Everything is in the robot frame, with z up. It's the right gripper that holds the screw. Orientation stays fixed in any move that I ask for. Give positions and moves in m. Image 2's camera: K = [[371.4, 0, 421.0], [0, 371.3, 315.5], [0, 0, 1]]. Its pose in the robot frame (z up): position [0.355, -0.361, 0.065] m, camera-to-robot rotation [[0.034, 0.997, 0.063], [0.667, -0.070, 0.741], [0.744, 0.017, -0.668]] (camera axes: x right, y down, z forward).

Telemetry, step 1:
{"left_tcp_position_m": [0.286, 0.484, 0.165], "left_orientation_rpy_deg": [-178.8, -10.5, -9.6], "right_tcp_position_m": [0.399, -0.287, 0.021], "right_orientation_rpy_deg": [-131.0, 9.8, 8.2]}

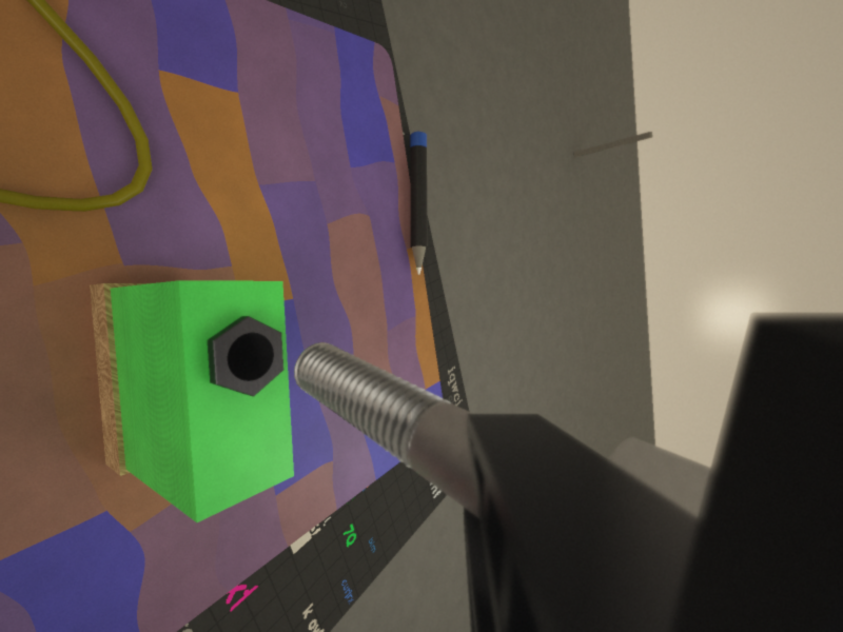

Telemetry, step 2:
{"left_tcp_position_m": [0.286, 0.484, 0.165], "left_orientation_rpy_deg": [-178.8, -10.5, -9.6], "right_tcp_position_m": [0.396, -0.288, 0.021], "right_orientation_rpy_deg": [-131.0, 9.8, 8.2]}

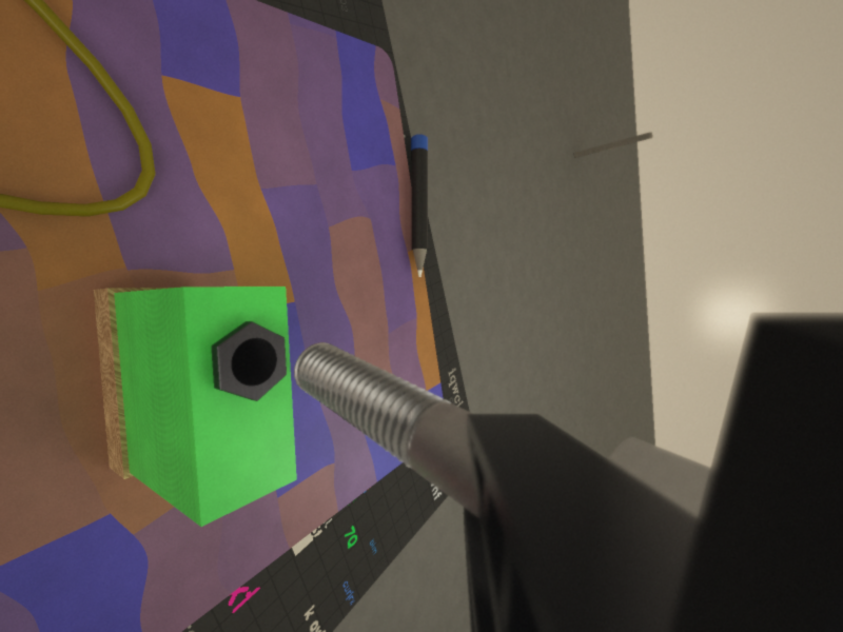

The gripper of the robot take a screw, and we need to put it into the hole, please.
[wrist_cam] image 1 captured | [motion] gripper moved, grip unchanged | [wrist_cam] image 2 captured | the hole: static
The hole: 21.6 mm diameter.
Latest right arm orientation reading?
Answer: [-131.0, 9.8, 8.2]
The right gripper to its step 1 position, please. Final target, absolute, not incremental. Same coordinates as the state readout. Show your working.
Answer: Now at [0.396, -0.288, 0.021]
Move by [0.003, 0.001, 0.000]
x: 0.396 + 0.003 = 0.399
y: -0.288 + 0.001 = -0.287
z: 0.021 + 0.000 = 0.021
So: [0.399, -0.287, 0.021]
